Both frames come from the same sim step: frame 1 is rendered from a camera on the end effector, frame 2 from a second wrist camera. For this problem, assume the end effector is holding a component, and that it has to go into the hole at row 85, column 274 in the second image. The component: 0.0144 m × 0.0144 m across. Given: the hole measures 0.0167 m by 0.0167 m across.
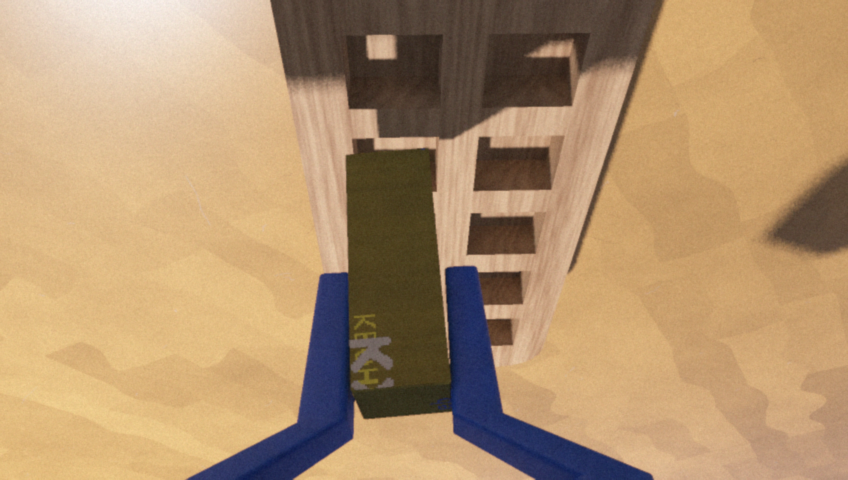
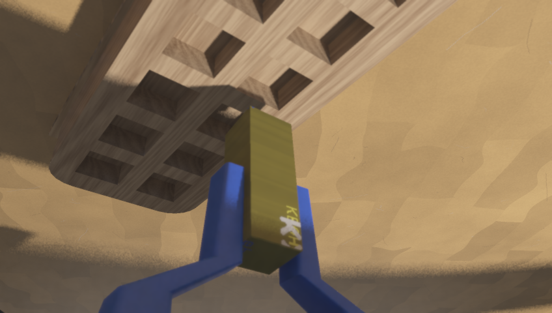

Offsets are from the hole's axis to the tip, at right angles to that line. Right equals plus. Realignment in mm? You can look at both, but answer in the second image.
5 mm

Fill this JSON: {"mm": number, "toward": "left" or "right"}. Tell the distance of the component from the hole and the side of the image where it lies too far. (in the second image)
{"mm": 5, "toward": "left"}

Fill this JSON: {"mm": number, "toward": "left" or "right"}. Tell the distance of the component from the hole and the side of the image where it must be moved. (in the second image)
{"mm": 5, "toward": "right"}

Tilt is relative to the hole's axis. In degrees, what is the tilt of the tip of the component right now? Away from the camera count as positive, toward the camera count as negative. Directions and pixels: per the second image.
+5.4°

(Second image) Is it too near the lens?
No

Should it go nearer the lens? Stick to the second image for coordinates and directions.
Yes

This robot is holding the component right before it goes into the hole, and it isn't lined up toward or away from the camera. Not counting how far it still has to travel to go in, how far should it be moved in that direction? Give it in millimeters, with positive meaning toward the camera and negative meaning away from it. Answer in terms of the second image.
+8 mm

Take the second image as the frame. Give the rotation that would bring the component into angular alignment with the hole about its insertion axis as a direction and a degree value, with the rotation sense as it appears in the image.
clockwise 3.6 deg
